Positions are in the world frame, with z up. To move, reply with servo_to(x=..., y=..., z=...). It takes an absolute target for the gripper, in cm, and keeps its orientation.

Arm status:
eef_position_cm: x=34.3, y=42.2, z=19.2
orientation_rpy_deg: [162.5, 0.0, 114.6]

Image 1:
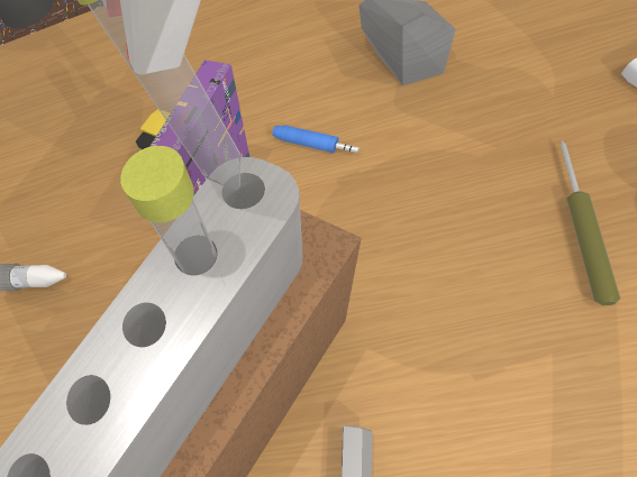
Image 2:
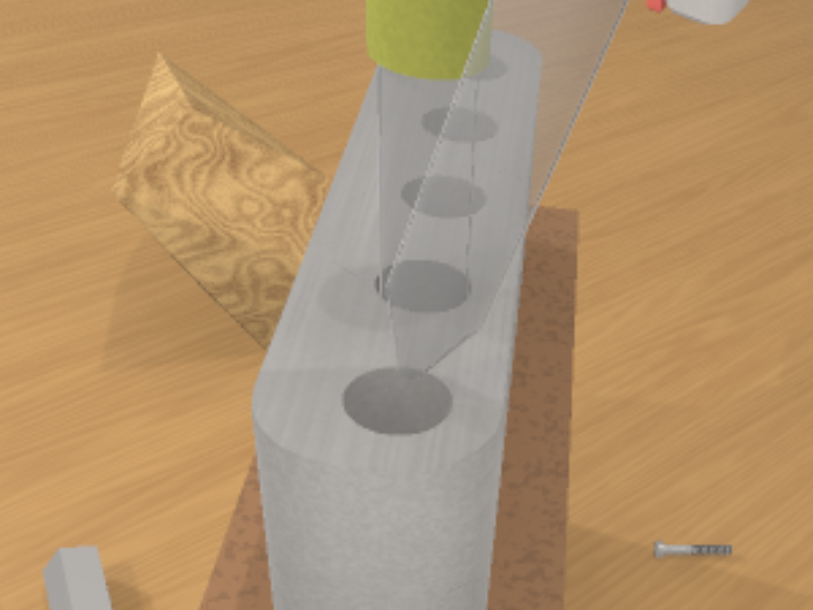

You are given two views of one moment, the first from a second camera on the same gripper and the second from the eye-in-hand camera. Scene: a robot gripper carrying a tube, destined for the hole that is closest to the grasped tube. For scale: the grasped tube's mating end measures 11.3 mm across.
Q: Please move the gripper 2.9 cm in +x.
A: servo_to(x=37.2, y=42.2, z=19.2)

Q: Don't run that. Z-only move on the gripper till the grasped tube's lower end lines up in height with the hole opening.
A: servo_to(x=34.3, y=42.2, z=18.9)
